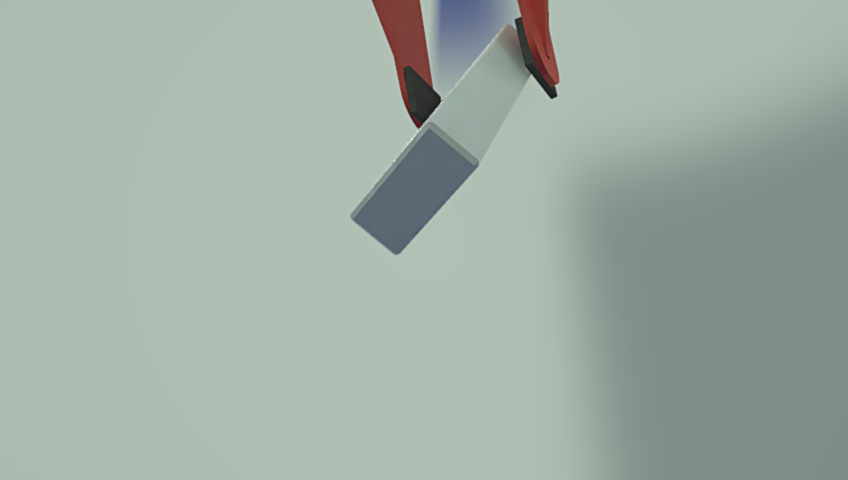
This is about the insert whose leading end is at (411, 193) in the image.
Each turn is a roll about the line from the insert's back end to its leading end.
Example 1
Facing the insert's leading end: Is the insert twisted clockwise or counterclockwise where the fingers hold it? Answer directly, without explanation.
counterclockwise

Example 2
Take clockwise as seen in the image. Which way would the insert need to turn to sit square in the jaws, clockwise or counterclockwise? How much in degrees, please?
26.7 degrees clockwise
